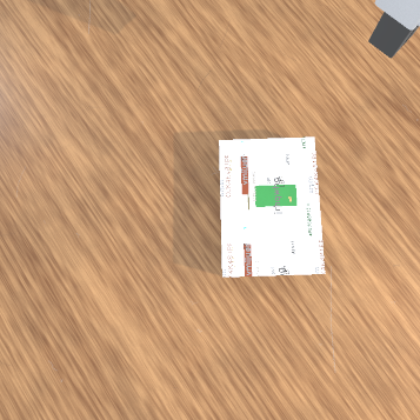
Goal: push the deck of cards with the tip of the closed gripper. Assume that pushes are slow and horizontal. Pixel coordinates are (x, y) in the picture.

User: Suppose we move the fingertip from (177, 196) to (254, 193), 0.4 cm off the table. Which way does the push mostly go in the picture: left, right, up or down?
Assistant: right

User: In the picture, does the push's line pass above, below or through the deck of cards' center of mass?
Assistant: Above it

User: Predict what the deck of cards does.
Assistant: It slides, and turns clockwise by about 20° (seen from above).
